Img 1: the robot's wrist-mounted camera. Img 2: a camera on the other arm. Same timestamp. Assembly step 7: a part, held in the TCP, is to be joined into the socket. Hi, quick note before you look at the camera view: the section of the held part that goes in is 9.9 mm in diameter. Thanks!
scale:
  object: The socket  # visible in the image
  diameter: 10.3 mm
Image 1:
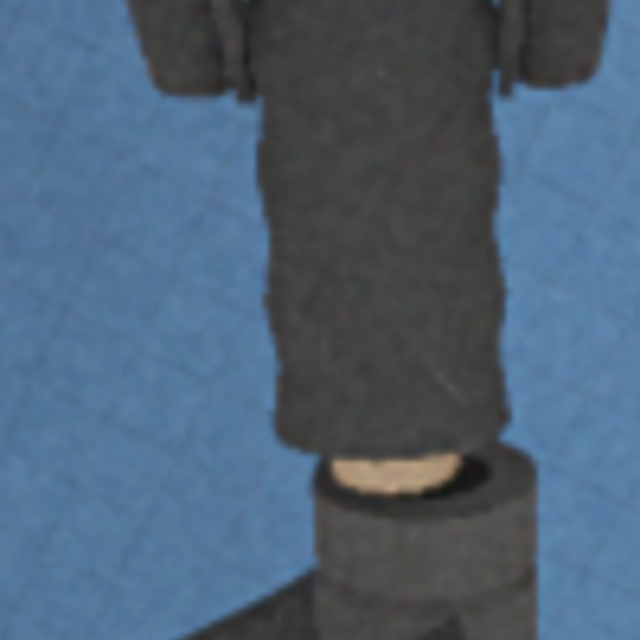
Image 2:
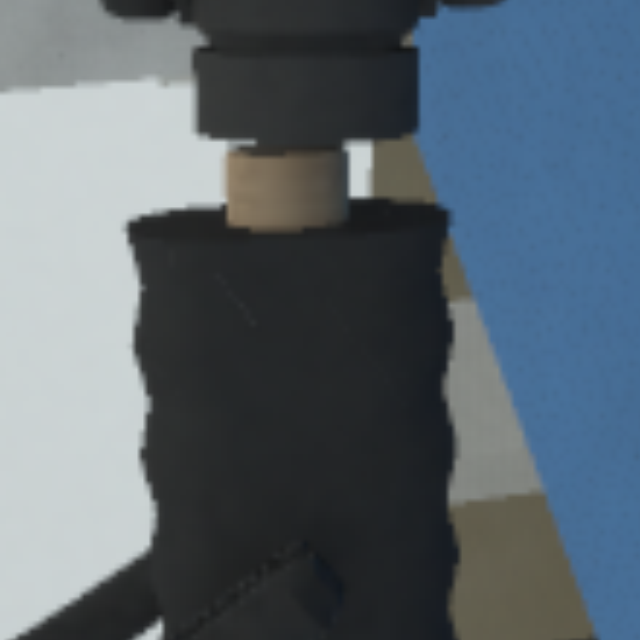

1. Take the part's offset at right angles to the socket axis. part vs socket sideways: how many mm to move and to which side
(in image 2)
1.7 mm, right
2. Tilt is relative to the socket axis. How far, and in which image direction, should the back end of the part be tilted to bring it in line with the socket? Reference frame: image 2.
2° to the left
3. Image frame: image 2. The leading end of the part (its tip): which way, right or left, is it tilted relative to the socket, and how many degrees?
Left, 2°
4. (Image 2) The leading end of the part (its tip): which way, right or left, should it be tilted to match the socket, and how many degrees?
Right, 2°
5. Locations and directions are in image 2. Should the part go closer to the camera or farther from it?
Farther
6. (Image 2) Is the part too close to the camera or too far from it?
Too close
